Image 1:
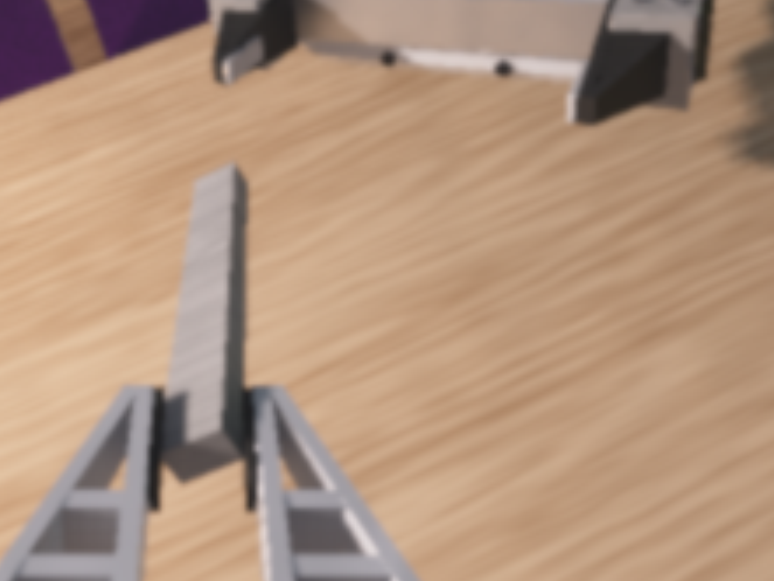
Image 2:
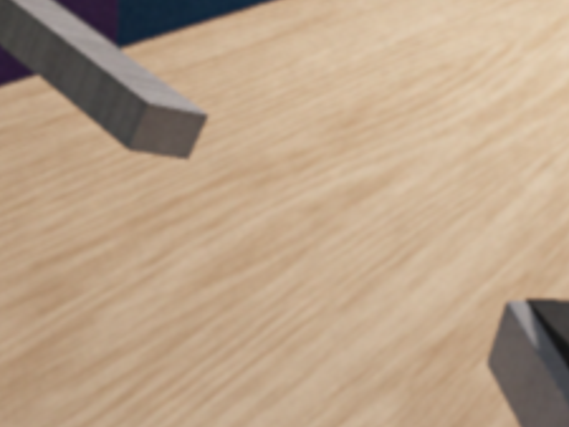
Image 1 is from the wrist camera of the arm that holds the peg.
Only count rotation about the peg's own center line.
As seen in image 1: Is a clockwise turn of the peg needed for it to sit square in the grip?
Yes

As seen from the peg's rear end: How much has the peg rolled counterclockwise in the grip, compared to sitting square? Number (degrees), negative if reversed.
31

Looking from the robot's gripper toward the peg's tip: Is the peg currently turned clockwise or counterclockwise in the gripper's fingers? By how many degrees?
31 deg counterclockwise

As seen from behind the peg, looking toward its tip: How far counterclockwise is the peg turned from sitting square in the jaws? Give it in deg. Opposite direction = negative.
31
